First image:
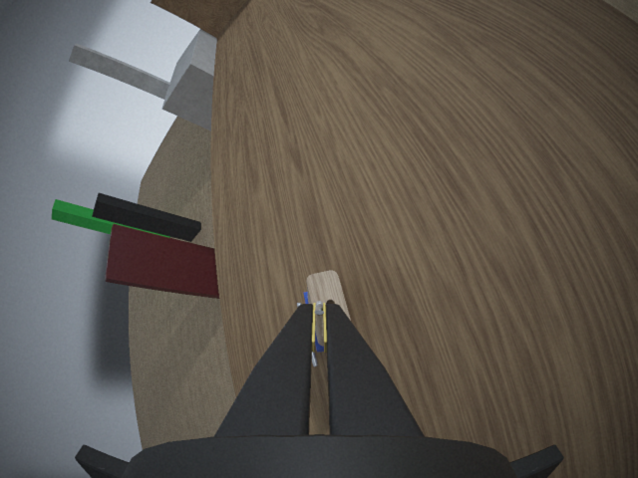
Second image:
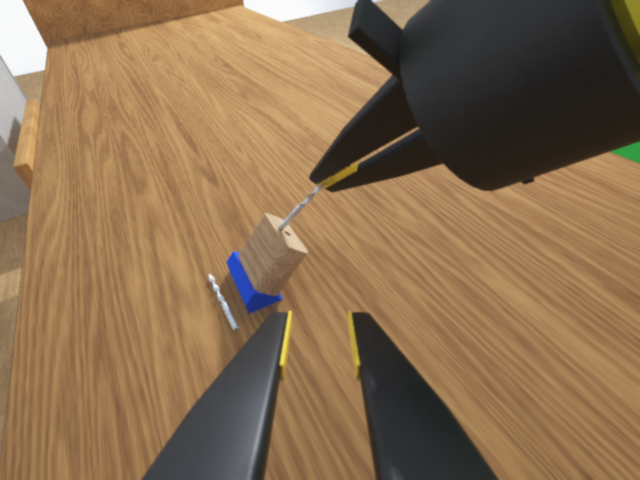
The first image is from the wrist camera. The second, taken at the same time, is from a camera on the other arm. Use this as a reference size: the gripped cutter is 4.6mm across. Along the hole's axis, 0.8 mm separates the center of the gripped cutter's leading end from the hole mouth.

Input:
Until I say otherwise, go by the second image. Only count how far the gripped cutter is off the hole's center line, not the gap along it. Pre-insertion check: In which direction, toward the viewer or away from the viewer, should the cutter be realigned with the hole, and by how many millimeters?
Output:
Away from the viewer, 3.9 mm
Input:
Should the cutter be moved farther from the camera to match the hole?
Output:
Yes
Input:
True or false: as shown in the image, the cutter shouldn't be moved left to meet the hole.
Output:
True
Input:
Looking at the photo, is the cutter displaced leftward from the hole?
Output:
Yes
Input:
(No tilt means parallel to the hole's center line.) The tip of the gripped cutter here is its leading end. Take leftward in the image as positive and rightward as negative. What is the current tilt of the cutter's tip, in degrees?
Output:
8°
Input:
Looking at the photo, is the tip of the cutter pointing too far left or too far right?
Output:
It's pointing too far left.
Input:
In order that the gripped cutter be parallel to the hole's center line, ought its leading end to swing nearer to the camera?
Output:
yes
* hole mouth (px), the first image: (330, 303)
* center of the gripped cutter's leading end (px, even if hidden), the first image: (319, 304)
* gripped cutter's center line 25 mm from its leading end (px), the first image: (319, 306)
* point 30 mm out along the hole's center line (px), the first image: (333, 289)
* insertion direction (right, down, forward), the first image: [-0.02, 0.46, 0.89]
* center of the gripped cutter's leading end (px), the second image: (279, 228)
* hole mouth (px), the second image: (287, 233)
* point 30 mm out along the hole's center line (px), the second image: (309, 201)
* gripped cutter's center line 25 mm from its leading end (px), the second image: (299, 208)
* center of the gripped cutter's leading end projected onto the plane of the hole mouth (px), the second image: (279, 229)
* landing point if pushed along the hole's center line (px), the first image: (319, 304)
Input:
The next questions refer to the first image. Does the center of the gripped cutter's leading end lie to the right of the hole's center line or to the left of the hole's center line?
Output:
left
